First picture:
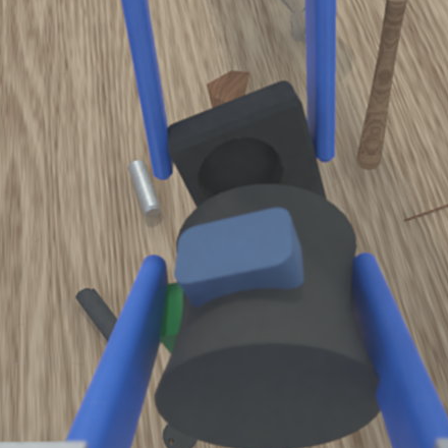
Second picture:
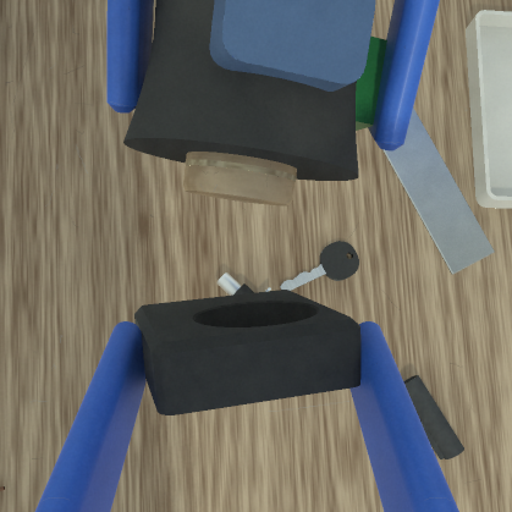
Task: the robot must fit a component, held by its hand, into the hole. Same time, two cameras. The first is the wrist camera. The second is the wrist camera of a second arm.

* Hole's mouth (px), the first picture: [241, 177]
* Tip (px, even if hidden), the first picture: [265, 235]
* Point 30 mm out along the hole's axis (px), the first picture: [258, 228]
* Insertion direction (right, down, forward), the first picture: [-0.20, -0.69, 0.70]
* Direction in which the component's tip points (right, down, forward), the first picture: [0.00, -0.75, 0.66]
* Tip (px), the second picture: [237, 198]
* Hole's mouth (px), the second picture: [255, 312]
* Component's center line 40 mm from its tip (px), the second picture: [259, 28]
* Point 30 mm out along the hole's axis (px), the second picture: [247, 191]
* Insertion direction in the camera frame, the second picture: [0.07, 0.97, 0.24]
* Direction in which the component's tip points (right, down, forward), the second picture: [-0.14, 0.98, 0.17]
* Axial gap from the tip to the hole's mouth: 28 mm
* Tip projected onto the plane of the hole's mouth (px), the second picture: [244, 309]
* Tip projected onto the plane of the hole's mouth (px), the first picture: [249, 187]
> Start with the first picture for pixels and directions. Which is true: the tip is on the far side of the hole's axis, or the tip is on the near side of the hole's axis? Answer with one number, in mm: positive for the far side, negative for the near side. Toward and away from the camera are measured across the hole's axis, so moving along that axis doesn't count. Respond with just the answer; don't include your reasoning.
5
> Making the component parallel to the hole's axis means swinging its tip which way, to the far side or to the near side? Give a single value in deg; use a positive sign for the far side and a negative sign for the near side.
1.2
